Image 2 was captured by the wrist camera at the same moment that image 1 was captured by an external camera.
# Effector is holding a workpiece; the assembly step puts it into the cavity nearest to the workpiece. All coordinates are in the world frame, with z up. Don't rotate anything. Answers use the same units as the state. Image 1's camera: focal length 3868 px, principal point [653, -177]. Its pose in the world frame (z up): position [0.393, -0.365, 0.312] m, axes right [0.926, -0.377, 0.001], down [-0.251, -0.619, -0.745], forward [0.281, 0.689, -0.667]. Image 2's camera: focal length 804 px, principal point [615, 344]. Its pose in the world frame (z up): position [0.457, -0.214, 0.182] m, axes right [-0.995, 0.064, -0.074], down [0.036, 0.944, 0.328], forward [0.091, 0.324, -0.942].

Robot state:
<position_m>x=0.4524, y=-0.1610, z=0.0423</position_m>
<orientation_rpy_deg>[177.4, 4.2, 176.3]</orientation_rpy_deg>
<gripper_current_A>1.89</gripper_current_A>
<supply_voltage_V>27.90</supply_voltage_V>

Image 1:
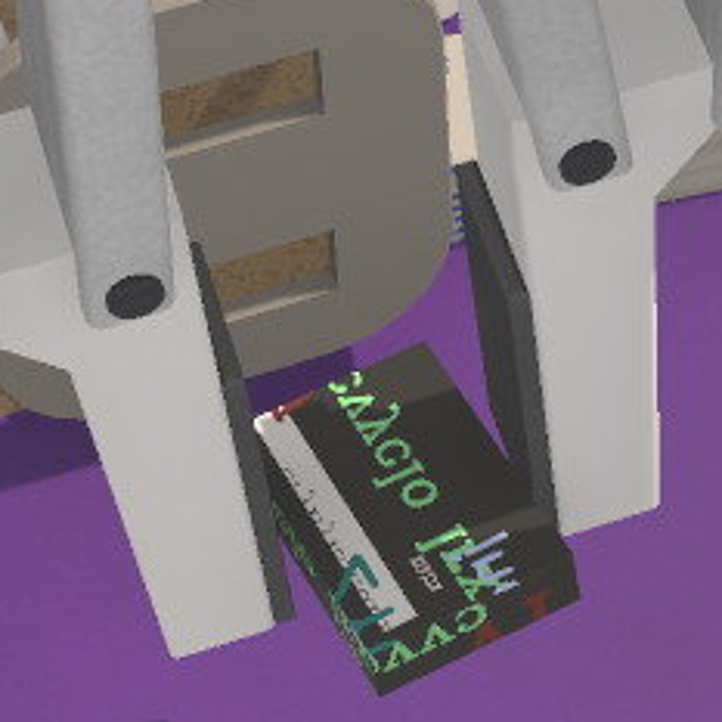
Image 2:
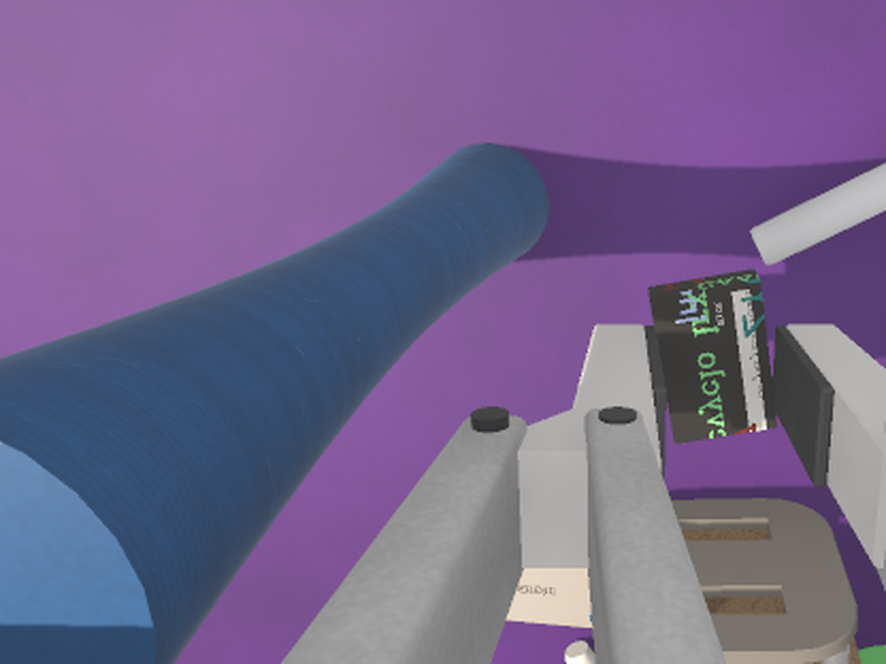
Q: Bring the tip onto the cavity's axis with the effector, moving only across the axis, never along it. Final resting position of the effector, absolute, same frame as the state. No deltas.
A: x=0.4525, y=-0.1610, z=0.0451
